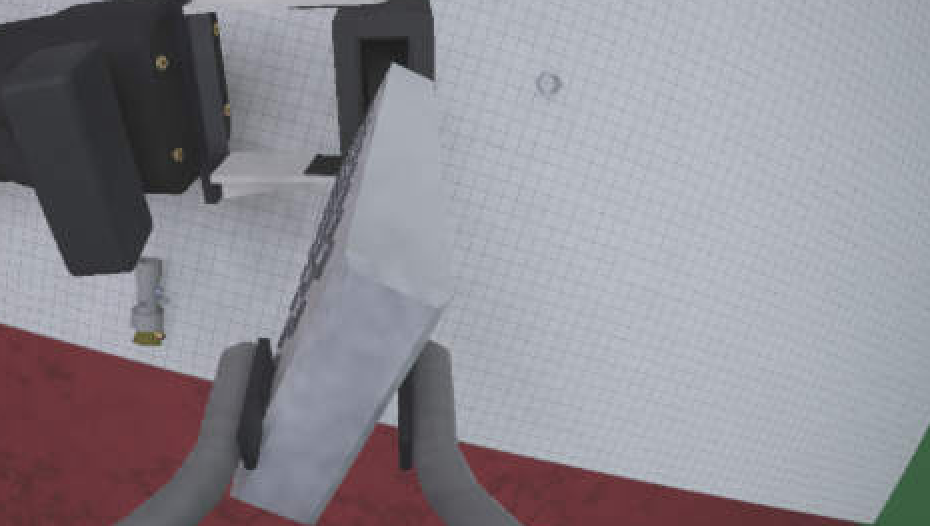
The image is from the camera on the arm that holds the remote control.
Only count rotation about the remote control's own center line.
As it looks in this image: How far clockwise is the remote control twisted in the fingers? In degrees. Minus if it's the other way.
+27
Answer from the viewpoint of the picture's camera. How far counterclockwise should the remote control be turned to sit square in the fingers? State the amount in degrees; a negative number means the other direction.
+27
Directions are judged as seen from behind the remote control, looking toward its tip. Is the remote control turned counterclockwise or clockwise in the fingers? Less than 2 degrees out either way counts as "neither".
Clockwise
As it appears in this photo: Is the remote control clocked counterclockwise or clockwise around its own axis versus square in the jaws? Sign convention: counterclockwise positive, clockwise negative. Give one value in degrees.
-27
